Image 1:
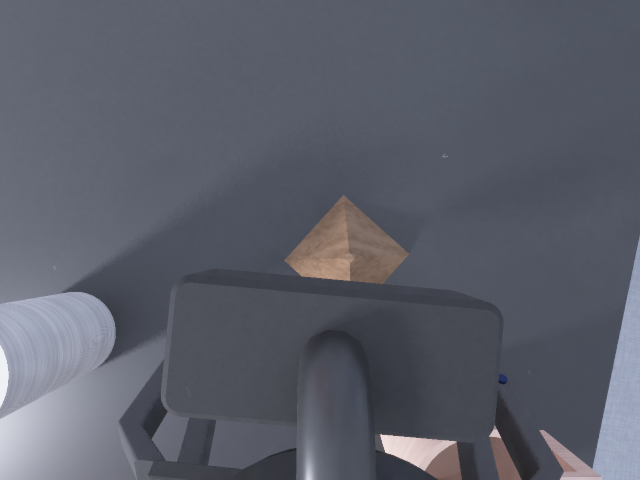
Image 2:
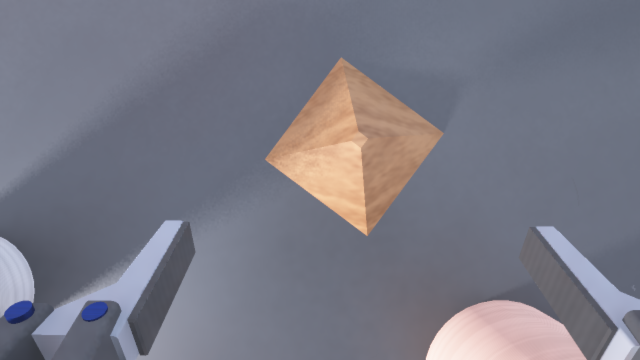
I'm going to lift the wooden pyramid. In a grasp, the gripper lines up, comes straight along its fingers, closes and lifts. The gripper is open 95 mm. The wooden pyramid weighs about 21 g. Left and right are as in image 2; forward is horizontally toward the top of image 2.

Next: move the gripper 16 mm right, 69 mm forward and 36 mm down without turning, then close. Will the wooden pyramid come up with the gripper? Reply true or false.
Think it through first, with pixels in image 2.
Open fingertips: (266, 45) and (513, 48)
Their height above the table: 31 mm
Way in: clear.
Between the pads: nothing. They close 19 mm to the side of it.
Answer: false

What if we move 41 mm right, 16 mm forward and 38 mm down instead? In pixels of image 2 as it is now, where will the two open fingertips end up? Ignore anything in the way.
(331, 181) and (576, 184)

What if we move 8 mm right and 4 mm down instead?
(222, 234) and (540, 240)

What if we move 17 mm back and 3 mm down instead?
(196, 293) and (518, 298)

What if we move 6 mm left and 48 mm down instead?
(218, 220) and (446, 224)
